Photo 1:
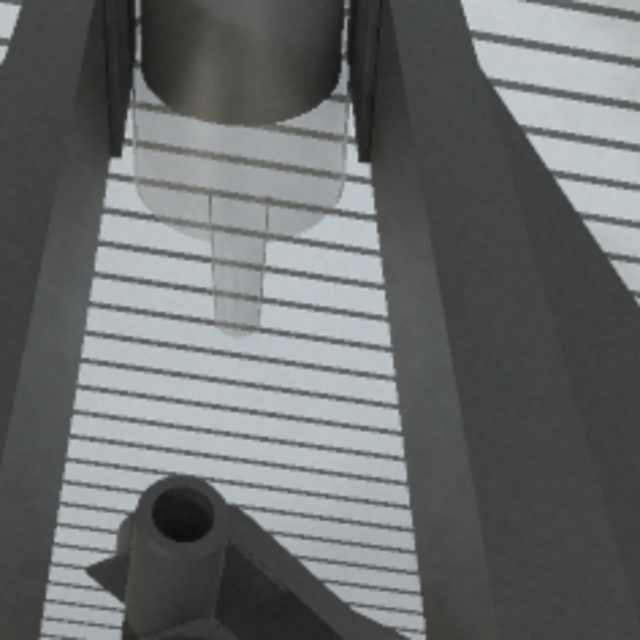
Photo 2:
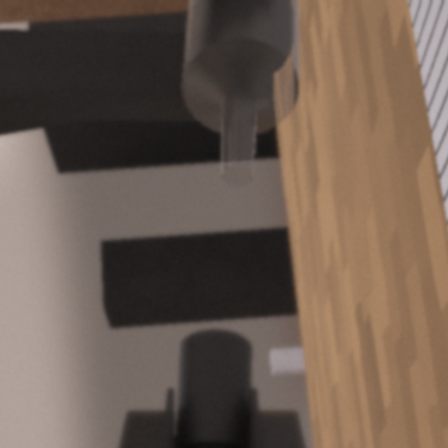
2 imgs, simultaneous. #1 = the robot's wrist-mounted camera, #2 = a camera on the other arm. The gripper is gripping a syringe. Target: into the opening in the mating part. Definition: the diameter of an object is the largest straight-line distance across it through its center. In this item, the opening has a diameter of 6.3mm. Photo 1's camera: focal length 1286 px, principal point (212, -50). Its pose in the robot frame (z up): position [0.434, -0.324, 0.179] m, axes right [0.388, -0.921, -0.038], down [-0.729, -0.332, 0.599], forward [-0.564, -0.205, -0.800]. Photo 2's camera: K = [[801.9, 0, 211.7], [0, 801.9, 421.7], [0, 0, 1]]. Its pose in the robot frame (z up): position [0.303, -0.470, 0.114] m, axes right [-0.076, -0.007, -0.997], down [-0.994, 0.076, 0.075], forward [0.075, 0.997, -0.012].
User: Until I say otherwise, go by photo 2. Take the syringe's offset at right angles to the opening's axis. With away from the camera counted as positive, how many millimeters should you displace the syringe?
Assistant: 2.5 mm
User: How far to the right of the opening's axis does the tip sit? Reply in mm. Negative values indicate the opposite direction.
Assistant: 2.1
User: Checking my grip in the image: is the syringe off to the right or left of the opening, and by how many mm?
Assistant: Right, 2.1 mm
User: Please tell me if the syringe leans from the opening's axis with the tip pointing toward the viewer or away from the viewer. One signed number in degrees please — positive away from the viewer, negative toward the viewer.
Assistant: -5.9
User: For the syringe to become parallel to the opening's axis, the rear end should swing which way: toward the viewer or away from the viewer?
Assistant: Toward
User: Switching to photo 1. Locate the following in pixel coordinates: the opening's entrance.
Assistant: (183, 514)
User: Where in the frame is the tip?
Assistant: (237, 319)
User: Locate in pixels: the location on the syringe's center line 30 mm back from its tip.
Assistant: (241, 44)
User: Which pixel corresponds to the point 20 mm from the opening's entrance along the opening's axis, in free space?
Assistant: (203, 374)
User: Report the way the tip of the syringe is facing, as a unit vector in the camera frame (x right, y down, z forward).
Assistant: [0.00, 0.86, 0.50]
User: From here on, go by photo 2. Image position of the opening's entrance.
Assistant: (216, 344)
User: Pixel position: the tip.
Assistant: (237, 176)
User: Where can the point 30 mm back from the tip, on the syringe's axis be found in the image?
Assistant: (242, 33)
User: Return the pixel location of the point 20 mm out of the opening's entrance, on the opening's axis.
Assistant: (220, 216)
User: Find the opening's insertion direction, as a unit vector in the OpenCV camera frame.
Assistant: [-0.03, 0.93, -0.36]
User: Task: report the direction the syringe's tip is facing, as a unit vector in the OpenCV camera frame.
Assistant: [-0.04, 0.89, -0.46]
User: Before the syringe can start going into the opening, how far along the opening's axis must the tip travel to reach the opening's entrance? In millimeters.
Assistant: 25.0 mm
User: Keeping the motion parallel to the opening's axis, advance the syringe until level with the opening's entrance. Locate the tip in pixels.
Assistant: (233, 336)
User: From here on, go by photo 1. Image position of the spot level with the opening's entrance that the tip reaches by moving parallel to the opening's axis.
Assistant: (209, 496)
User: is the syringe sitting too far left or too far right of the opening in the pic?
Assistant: too far right
